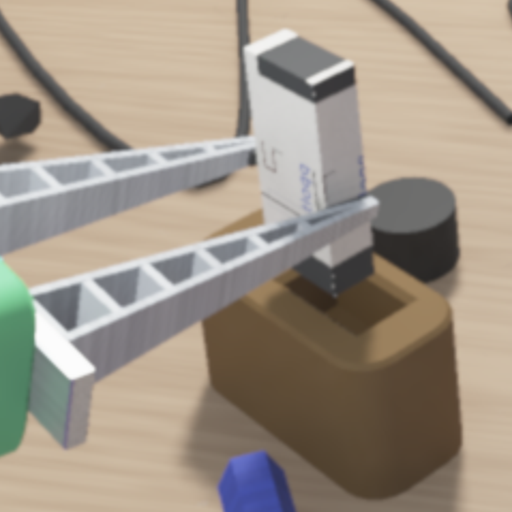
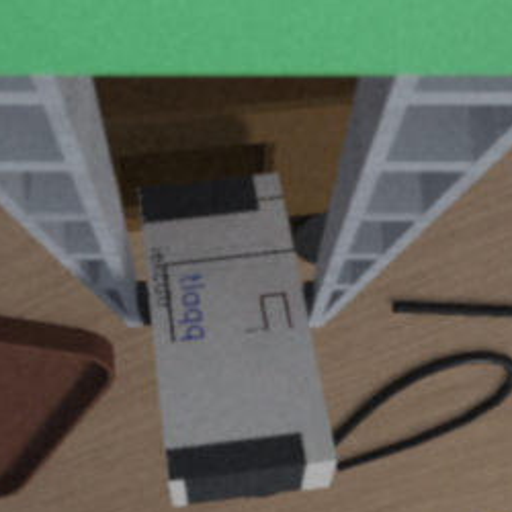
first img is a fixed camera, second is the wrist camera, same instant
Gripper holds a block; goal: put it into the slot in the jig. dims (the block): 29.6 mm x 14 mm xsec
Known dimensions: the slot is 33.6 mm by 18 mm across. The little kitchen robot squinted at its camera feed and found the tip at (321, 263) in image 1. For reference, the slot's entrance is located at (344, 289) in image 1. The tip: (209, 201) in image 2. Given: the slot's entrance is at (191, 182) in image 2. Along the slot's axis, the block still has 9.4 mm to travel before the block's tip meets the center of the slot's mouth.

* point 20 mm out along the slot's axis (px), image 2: (200, 254)
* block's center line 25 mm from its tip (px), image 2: (224, 298)
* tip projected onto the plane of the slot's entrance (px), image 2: (204, 168)
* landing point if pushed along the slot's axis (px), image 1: (324, 292)

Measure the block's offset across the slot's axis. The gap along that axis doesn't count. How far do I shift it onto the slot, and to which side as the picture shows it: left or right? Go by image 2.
3 mm to the left

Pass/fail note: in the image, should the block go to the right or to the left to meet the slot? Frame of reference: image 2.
To the left

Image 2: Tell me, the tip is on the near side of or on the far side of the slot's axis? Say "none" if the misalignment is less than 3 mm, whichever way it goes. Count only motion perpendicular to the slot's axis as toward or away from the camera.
near side

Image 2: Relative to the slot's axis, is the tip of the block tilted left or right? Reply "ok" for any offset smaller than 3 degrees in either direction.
ok

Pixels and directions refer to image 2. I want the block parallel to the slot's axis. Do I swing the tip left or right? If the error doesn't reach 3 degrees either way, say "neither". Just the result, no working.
neither

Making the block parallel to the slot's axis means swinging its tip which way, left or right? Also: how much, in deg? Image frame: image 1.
0.1 degrees right
